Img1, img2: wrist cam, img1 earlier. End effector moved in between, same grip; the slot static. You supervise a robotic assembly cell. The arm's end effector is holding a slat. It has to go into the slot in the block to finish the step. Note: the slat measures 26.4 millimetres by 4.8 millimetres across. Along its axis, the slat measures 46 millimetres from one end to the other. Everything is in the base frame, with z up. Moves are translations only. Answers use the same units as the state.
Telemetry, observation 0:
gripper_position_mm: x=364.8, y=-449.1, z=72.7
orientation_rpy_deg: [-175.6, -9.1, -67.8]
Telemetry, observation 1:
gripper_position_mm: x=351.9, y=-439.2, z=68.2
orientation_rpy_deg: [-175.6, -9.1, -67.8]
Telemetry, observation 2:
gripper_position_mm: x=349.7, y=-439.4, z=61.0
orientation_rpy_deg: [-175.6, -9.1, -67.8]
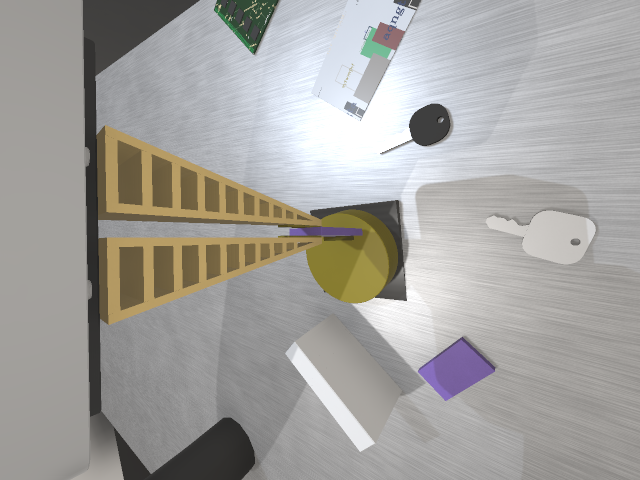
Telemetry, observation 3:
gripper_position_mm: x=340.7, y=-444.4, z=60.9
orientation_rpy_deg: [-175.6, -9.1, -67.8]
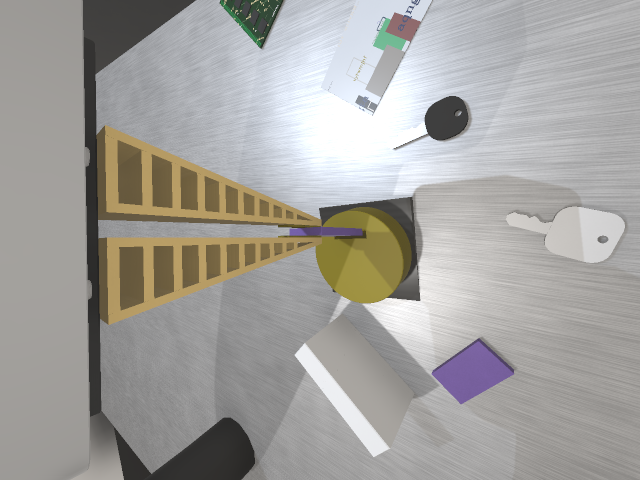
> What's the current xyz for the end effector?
x=340.7, y=-444.4, z=60.9
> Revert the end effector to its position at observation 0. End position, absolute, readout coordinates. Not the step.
x=364.8, y=-449.1, z=72.7
